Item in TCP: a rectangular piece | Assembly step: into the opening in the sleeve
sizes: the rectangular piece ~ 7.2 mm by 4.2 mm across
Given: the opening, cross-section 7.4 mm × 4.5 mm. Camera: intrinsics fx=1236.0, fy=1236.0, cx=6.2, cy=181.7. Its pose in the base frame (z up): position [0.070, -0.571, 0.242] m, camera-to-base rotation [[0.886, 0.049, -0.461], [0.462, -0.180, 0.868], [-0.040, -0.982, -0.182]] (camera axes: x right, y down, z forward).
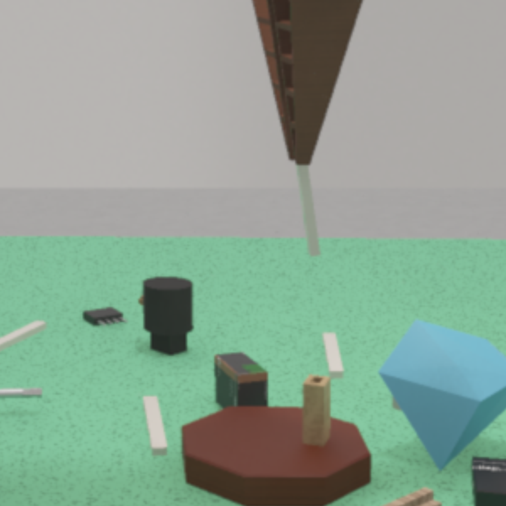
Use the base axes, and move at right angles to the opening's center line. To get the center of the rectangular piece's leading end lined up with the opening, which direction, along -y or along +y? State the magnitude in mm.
+y, 4 mm
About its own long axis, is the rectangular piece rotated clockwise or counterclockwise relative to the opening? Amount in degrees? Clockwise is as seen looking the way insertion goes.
Unclear from this view: probably between 6 deg counterclockwise and 53 deg counterclockwise. A closer look or another angle would help.
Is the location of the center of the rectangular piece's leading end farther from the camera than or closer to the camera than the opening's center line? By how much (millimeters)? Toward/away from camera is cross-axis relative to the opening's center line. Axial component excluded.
Can't tell exactly from this view: somewhere between 10 mm closer and 0 mm. A closer look or another angle would help.
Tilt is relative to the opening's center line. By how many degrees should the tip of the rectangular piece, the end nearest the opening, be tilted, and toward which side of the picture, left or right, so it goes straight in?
8° to the left
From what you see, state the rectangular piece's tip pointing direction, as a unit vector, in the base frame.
[0.12, 0.07, -0.99]
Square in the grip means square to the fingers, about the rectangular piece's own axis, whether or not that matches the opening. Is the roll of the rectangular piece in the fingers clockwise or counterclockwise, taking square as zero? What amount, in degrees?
Hard to tell from this view: somewhere between 34 deg clockwise and 13 deg counterclockwise. A closer look or another angle would help.
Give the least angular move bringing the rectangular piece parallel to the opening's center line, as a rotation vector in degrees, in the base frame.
[-4, 7, 0]
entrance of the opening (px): (316, 379)
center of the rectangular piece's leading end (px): (314, 253)
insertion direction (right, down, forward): [0.04, 0.98, 0.18]
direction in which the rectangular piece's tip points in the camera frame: [0.18, 0.97, 0.18]
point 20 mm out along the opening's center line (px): (316, 337)
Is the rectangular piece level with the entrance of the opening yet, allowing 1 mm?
no
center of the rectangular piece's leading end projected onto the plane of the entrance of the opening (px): (313, 382)
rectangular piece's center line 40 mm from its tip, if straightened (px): (314, 165)
